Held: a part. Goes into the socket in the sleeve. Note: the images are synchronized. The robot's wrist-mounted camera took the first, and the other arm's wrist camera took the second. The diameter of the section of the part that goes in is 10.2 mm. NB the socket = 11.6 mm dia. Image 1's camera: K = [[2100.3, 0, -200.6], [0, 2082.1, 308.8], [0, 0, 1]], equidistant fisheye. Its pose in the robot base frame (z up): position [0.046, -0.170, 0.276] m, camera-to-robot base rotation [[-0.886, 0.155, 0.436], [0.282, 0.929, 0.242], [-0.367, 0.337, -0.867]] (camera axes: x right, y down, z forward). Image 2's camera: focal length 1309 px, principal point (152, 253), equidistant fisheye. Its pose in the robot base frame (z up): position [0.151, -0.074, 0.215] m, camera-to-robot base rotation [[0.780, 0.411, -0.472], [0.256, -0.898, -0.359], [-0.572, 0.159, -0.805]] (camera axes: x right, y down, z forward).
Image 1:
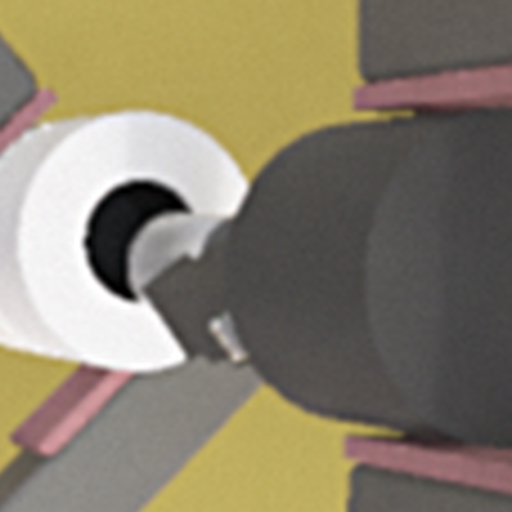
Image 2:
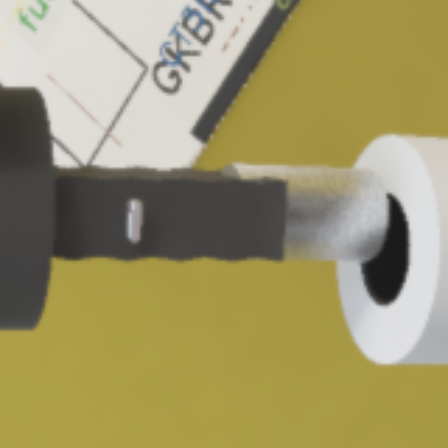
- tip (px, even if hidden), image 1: (175, 266)
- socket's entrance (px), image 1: (141, 241)
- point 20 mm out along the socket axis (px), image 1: (228, 245)
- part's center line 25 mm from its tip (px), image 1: (291, 270)
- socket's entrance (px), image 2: (384, 249)
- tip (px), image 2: (368, 214)
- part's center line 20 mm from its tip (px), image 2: (195, 211)
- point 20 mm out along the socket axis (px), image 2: (212, 245)
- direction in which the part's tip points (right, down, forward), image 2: [0.96, 0.01, 0.27]
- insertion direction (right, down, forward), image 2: [0.96, 0.02, 0.28]
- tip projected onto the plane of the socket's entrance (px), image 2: (383, 215)
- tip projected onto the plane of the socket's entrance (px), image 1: (168, 266)
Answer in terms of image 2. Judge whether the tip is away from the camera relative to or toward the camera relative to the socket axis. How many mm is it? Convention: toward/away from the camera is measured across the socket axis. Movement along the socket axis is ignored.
0.5 mm away
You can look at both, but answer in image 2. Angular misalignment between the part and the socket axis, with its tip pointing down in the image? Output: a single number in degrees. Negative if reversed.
-1
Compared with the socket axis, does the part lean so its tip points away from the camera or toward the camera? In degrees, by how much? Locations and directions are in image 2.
1° toward
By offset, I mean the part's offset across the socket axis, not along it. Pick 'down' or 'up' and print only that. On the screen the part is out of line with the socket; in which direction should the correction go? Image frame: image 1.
up
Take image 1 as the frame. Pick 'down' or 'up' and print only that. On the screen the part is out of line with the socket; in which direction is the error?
down
